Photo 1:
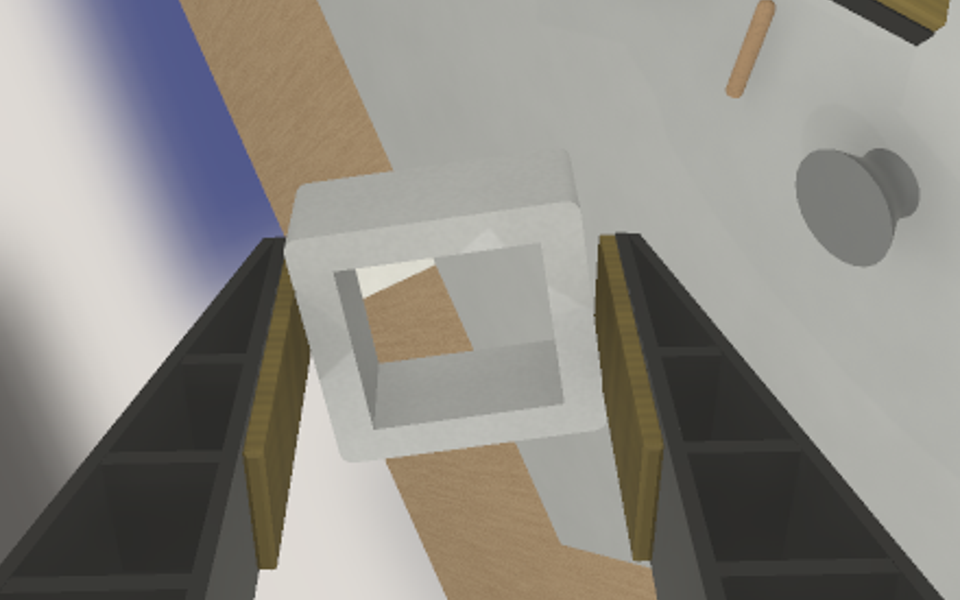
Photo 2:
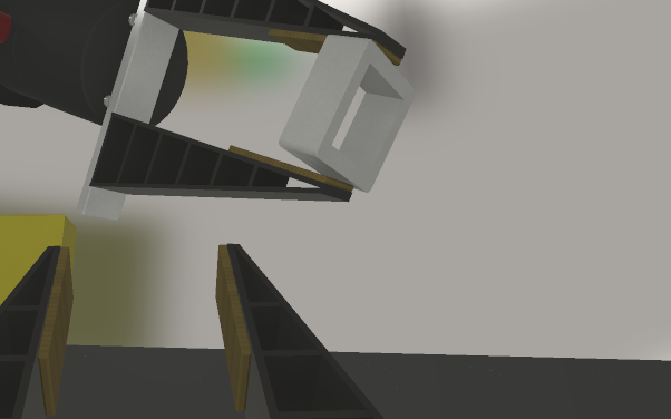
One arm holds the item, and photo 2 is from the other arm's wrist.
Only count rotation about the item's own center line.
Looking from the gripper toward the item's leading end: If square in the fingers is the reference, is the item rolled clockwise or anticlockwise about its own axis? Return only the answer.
Anticlockwise
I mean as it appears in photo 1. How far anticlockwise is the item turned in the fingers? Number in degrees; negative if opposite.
9
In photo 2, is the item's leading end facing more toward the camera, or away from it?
Toward
